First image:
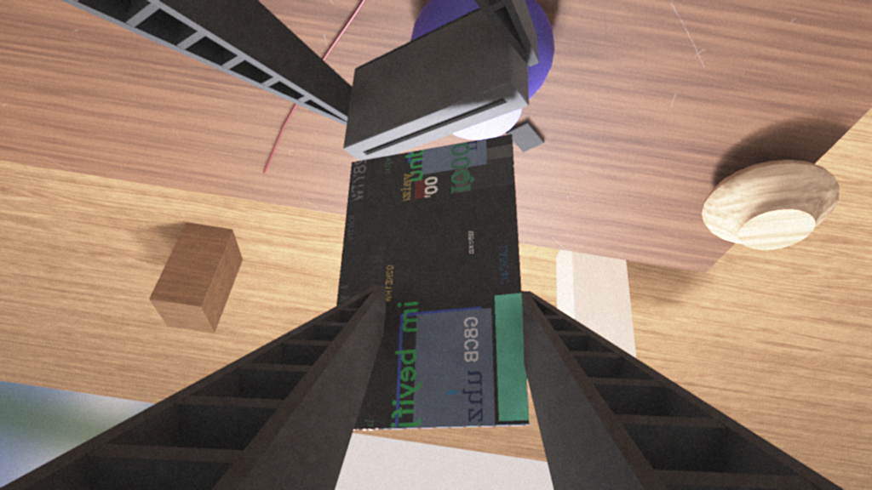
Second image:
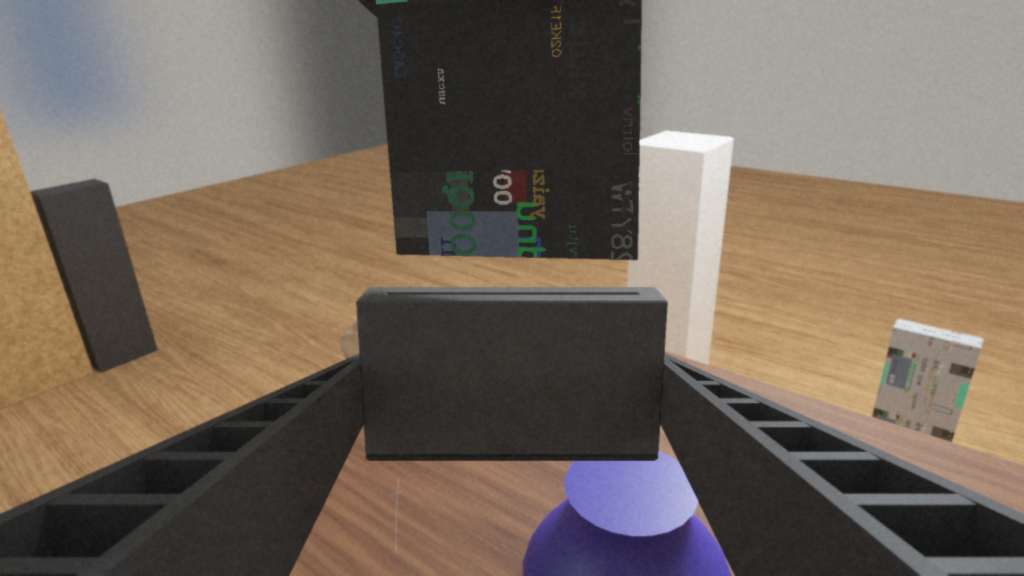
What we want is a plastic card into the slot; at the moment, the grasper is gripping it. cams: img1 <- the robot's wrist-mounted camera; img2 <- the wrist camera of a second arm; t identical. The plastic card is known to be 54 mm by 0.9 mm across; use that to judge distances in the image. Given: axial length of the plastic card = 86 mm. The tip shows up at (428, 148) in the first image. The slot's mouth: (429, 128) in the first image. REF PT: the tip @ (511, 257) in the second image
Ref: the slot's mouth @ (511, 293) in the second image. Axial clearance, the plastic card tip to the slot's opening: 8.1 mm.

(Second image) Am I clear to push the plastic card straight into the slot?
No. Twist the plastic card 16° anticlockwise, as seen from its rear end. Then push it straight in.
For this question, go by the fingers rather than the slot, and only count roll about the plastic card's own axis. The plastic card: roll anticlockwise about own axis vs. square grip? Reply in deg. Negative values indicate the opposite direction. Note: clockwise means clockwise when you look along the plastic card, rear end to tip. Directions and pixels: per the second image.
16
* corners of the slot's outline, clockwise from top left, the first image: (366, 151), (500, 100), (502, 102), (369, 153)
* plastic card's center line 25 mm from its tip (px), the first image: (426, 216)
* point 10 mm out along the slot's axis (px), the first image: (428, 154)
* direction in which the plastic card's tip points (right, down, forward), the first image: [0.02, -0.89, 0.45]
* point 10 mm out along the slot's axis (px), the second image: (511, 248)
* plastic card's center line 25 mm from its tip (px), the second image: (506, 138)
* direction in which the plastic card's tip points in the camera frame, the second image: [0.03, 0.97, 0.25]
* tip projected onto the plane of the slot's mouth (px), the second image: (511, 293)
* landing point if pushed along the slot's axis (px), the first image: (430, 128)
